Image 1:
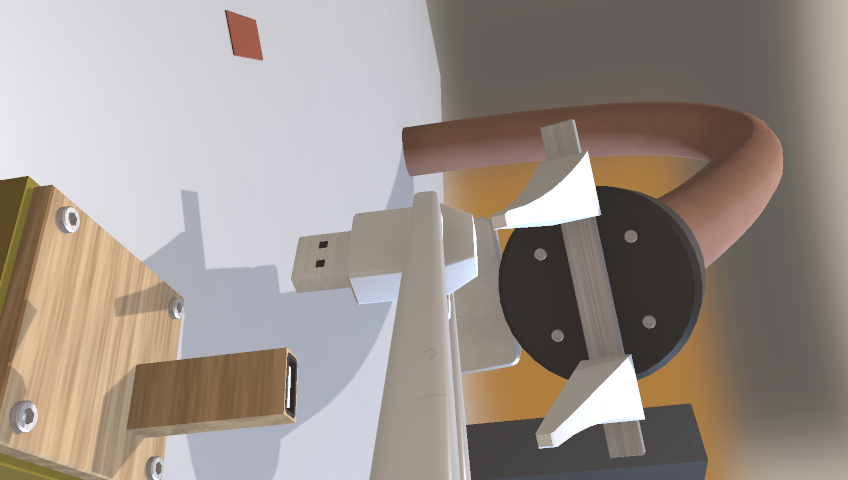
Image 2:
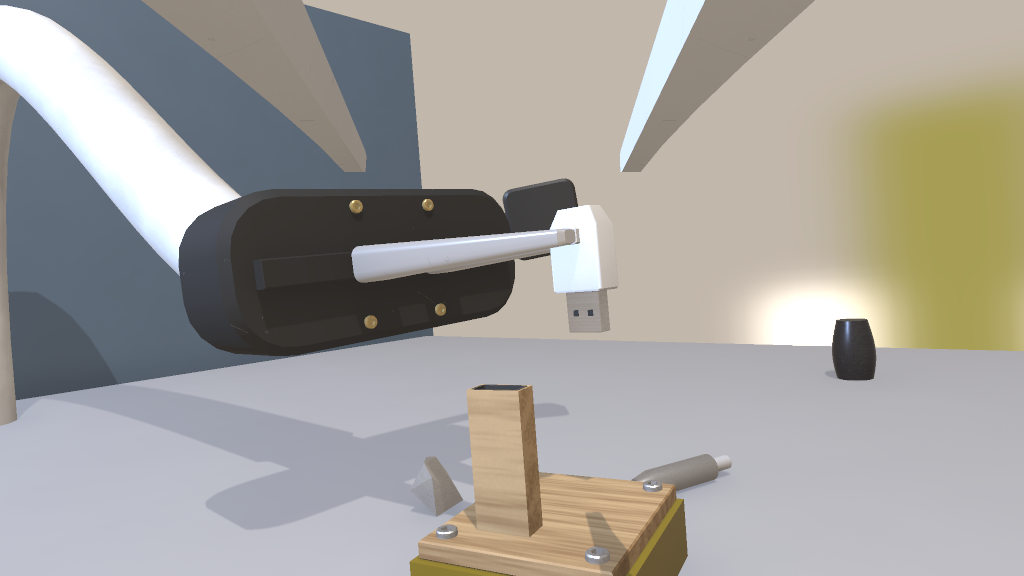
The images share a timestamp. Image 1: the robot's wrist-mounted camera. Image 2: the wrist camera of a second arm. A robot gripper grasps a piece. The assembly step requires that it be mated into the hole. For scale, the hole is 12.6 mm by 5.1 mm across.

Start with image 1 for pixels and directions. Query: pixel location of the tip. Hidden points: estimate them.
(297, 264)
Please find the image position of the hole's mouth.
(291, 385)
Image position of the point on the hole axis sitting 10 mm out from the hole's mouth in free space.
(332, 380)
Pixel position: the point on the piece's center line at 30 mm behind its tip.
(442, 248)
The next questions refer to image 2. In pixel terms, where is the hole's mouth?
(499, 387)
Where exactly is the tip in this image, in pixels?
(589, 331)
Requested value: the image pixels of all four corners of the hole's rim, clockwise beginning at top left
(473, 389), (483, 385), (524, 386), (515, 390)
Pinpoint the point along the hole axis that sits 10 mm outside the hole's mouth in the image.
(496, 350)
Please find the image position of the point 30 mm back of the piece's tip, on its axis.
(580, 229)
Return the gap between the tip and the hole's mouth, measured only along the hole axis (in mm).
11.1 mm
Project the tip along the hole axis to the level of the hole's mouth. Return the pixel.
(592, 369)
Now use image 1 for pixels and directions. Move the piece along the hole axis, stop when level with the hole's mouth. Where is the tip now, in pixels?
(246, 271)
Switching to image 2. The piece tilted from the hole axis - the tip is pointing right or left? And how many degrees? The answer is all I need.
right, 1°
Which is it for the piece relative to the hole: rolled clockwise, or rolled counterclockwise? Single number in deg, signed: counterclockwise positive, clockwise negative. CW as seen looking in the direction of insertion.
-16
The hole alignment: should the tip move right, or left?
left
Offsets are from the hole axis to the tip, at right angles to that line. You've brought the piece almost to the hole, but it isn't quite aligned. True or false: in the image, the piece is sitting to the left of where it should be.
False
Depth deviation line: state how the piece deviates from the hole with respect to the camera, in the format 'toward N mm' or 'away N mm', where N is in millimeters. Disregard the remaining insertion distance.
away 20.1 mm
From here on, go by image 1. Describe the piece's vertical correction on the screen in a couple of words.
Move it down
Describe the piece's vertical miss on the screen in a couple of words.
Too far up
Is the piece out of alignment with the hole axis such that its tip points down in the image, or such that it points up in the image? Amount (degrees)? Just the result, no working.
up, 1°
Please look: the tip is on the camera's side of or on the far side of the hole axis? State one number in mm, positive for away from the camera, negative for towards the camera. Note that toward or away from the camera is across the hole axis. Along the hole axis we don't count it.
-20.8
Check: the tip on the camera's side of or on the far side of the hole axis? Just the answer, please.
camera's side
